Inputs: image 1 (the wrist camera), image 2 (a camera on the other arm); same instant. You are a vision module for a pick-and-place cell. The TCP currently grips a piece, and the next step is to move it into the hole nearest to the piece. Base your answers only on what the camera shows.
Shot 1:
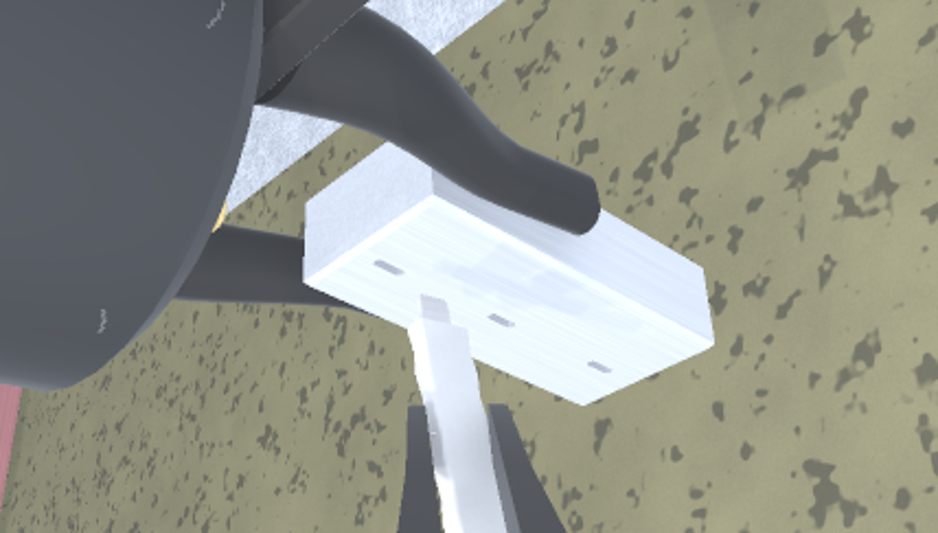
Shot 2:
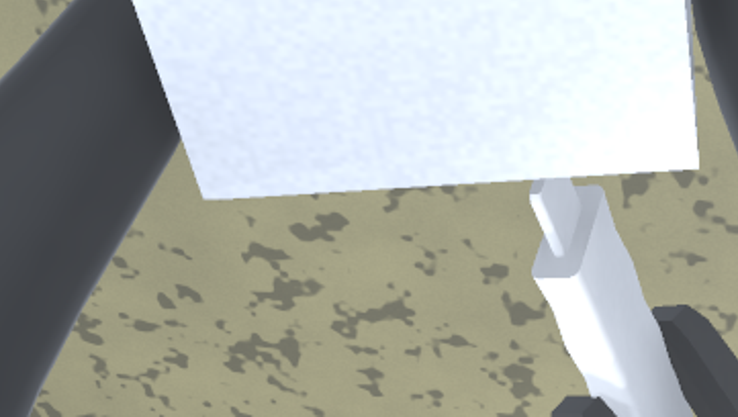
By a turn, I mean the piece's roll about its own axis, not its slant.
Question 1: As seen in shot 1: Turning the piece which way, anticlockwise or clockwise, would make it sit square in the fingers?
Anticlockwise
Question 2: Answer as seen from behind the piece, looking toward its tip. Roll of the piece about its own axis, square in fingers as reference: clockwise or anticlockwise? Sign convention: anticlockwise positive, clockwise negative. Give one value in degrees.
-28
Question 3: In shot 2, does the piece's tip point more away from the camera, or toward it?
Toward
